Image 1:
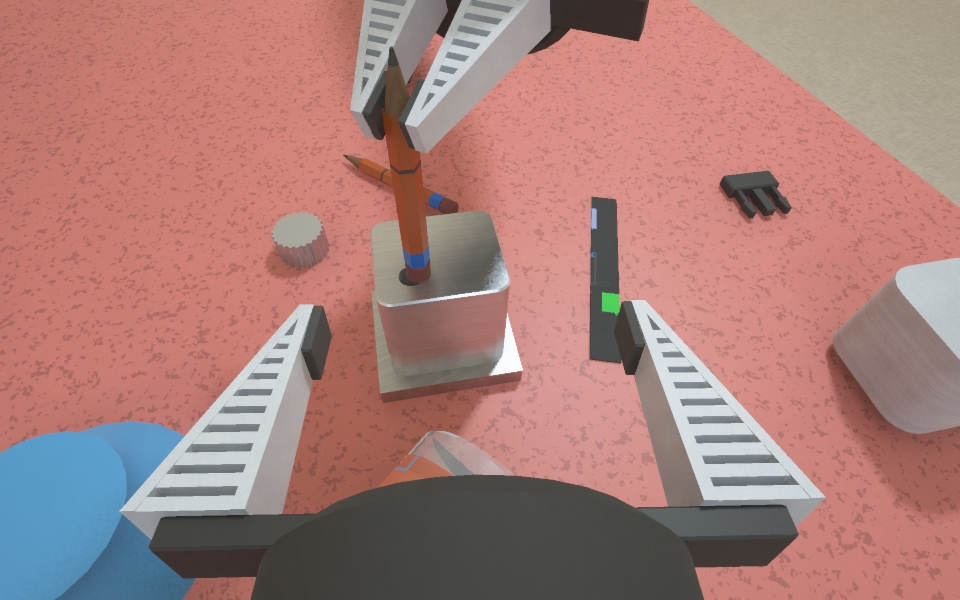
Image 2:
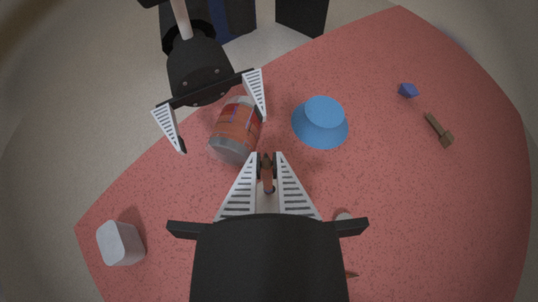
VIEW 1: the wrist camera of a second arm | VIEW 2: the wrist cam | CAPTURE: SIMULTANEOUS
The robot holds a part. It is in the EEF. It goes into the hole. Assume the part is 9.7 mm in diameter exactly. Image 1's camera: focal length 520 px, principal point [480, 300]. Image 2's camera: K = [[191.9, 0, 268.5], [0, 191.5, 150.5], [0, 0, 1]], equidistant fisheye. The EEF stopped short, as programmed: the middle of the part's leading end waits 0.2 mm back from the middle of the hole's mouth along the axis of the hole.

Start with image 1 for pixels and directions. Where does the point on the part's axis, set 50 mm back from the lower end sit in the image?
[406, 175]
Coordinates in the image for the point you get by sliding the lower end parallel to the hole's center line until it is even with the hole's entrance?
[419, 275]
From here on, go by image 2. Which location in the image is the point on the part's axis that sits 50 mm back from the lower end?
[267, 175]
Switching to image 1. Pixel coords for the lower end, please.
[419, 275]
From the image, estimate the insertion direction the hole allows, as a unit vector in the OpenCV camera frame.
[-0.02, 0.60, 0.80]
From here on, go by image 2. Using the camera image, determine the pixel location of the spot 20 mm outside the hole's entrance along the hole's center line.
[270, 183]
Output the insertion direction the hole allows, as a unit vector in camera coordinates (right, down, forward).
[0.01, 0.44, 0.90]
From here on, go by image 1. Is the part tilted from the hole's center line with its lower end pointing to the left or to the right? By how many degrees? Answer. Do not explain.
0°
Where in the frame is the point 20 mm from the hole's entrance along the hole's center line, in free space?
[406, 241]
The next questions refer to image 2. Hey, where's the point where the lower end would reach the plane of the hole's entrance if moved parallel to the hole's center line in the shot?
[268, 190]
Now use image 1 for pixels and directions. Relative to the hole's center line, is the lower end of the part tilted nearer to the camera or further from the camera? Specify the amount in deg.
0°
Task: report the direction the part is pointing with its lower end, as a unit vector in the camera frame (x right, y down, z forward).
[-0.02, 0.60, 0.80]
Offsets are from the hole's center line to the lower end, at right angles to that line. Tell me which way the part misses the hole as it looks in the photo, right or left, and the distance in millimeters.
Right, 3 millimeters
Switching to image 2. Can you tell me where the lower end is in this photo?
[268, 190]
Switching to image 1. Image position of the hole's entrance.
[411, 276]
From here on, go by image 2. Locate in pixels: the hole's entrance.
[270, 189]
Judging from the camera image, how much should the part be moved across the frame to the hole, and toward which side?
3 mm toward the right
